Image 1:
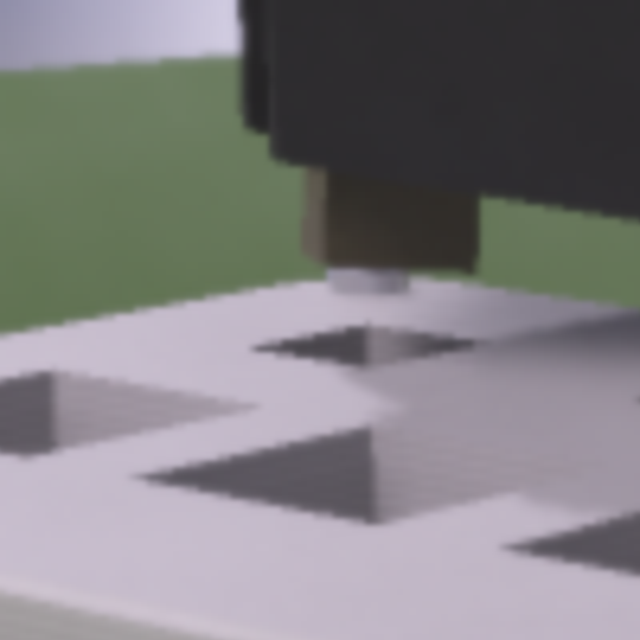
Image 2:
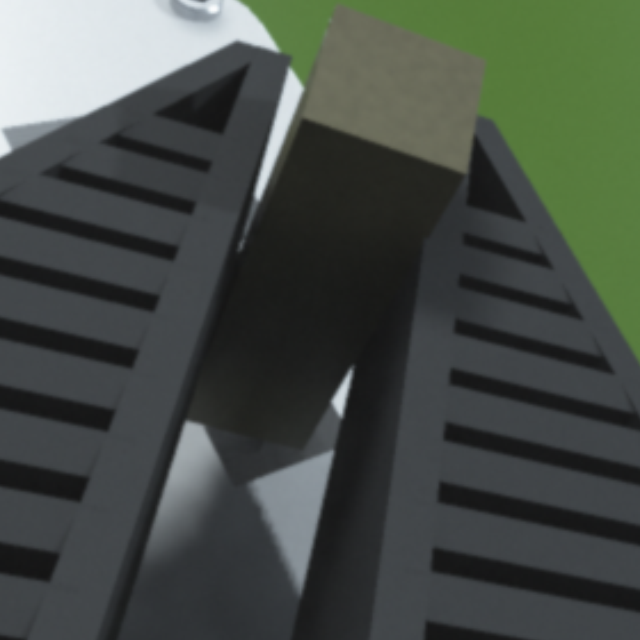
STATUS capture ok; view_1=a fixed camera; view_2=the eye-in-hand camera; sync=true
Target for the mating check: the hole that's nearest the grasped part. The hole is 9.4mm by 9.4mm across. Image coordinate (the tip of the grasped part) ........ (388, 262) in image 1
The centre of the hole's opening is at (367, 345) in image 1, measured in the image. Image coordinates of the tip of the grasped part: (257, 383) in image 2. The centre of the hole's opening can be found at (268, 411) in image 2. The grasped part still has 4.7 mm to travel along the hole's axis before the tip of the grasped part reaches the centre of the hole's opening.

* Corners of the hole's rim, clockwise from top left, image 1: (243, 348), (366, 324), (491, 343), (369, 368)
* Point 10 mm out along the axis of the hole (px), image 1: (362, 161)
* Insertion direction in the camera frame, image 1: [0.00, 0.97, 0.26]
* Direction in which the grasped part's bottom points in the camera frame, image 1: [-0.07, 0.98, 0.18]
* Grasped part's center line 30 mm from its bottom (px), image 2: (385, 117)
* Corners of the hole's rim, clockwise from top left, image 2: (178, 380), (298, 343), (355, 441), (234, 487)
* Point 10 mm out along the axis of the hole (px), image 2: (295, 332)
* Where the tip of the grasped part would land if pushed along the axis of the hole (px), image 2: (245, 418)
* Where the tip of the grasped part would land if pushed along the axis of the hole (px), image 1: (390, 349)

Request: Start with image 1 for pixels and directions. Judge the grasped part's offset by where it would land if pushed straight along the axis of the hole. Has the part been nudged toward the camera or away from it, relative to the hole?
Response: Toward it

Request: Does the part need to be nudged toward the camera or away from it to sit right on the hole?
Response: Away from it

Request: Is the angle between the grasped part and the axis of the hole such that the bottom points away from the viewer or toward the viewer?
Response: Toward

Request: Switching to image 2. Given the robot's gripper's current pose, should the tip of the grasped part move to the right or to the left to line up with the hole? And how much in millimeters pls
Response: Right, 1.3 mm
